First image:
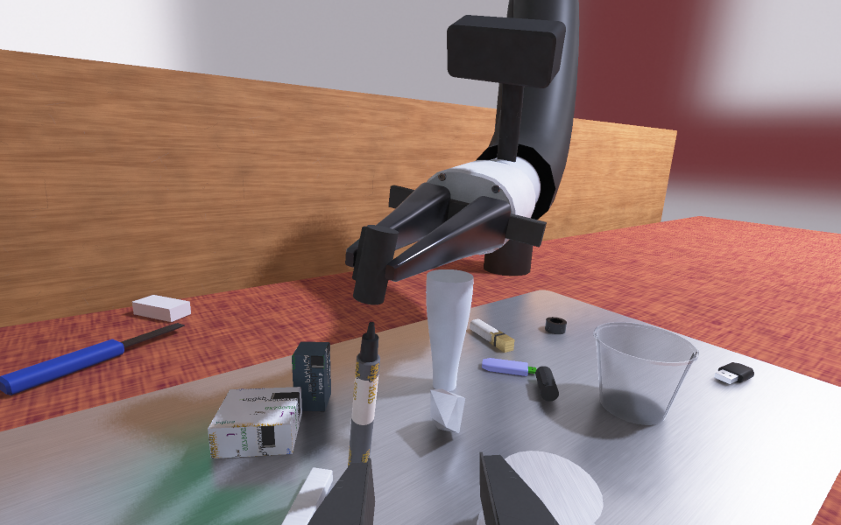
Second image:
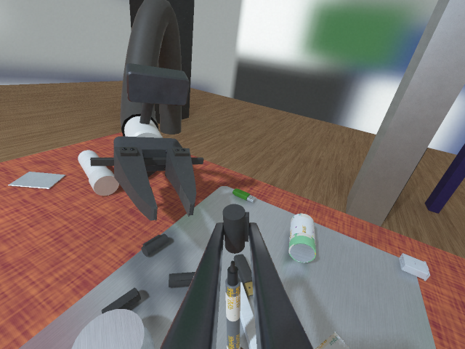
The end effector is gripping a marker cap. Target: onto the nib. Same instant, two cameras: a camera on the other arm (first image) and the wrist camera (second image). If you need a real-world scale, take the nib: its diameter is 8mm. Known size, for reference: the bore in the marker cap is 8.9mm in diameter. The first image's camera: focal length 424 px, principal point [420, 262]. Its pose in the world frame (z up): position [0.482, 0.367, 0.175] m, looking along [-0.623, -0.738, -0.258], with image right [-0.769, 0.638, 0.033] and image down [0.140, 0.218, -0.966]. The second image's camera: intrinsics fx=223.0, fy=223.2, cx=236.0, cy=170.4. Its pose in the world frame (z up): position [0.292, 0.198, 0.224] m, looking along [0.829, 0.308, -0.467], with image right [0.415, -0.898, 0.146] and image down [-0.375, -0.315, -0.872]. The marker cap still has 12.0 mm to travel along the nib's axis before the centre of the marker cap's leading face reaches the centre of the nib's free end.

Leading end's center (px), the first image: [368, 299]
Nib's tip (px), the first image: [371, 323]
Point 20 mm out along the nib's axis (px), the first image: [375, 281]
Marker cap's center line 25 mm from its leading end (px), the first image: [380, 240]
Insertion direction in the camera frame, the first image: [-0.13, 0.91, 0.39]
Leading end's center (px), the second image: [234, 245]
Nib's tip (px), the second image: [232, 262]
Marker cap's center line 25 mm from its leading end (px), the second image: [234, 217]
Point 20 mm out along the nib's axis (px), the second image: [232, 237]
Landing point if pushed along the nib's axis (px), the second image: [235, 259]
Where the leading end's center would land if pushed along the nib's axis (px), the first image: [366, 324]
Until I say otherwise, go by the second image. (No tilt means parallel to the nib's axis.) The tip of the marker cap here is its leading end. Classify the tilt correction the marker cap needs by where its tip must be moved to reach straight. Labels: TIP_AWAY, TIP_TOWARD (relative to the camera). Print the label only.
TIP_TOWARD
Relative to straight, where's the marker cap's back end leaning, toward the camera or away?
It's leaning toward the camera.
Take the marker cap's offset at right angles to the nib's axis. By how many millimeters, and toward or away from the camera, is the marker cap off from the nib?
2.1 mm away from the camera.
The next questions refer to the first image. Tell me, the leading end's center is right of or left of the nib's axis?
Left
